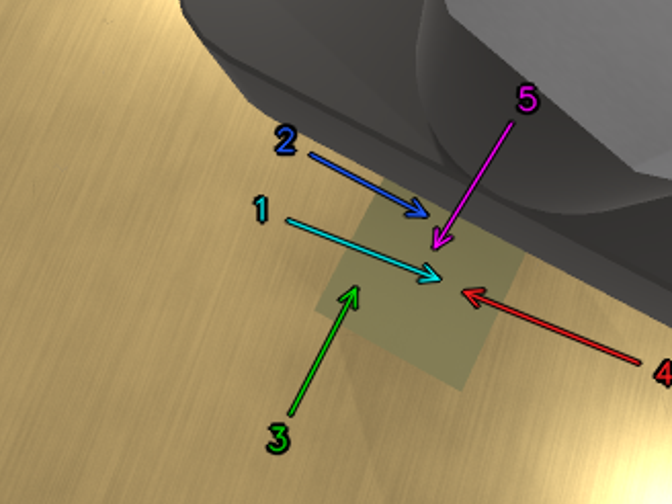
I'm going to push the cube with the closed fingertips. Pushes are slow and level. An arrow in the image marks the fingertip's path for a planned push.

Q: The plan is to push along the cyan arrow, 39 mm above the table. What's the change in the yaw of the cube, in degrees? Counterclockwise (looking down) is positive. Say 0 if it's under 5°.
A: 0
